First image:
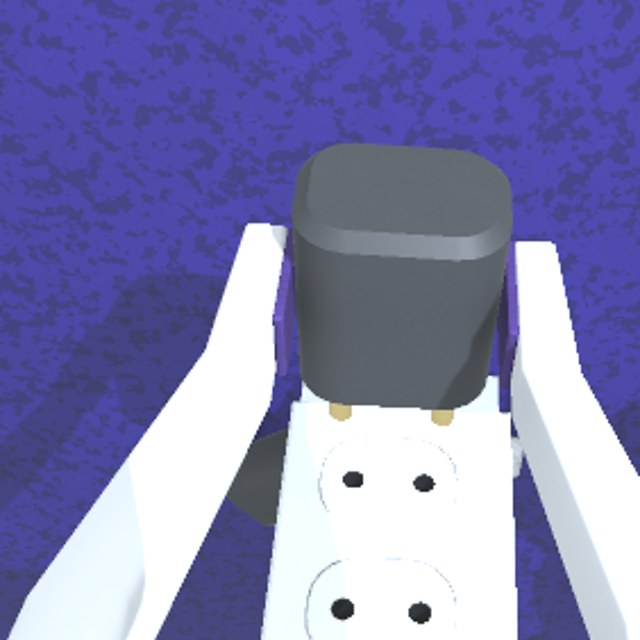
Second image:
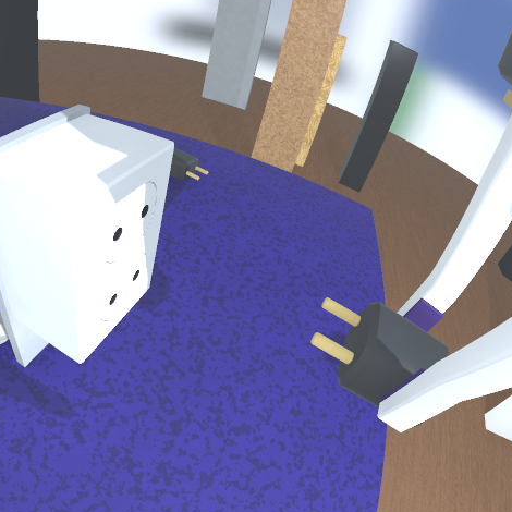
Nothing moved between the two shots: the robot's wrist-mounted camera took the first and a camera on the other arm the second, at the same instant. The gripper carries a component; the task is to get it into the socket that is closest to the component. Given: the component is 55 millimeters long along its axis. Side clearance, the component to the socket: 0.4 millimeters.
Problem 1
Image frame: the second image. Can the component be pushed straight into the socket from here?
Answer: Yes. It's lined up and straight, so slide it straight in.
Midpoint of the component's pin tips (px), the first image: (391, 416)
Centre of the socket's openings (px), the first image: (381, 610)
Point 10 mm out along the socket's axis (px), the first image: (382, 591)
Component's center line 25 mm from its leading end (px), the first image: (396, 326)
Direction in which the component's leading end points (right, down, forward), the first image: [-0.07, 0.63, 0.77]
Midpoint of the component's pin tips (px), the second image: (319, 318)
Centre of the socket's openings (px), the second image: (131, 222)
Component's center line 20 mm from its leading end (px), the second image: (364, 345)
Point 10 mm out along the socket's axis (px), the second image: (153, 232)
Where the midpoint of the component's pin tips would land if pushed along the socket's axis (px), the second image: (132, 221)
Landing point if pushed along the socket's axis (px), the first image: (380, 610)
